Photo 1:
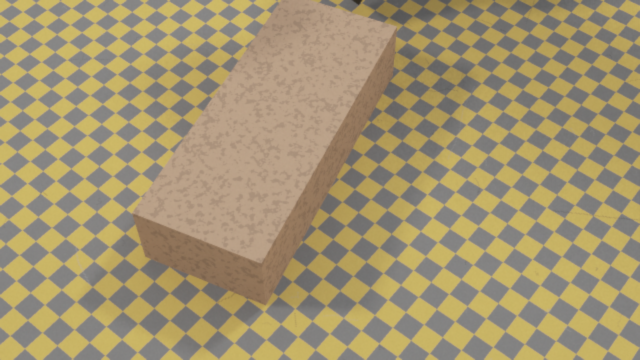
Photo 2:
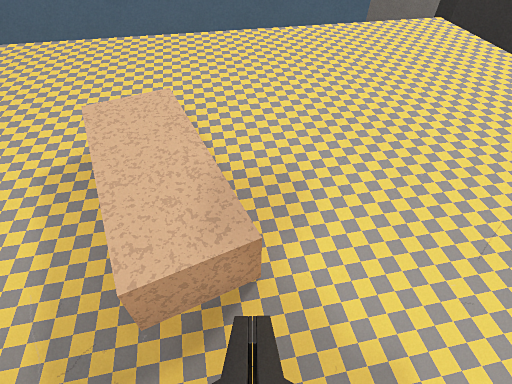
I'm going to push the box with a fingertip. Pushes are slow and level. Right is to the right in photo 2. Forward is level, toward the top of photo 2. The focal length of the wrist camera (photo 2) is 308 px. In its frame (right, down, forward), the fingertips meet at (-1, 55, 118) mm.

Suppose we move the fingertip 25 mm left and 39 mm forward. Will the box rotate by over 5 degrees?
No

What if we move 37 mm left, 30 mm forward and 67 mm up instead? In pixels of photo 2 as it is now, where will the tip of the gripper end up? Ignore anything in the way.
(126, 147)
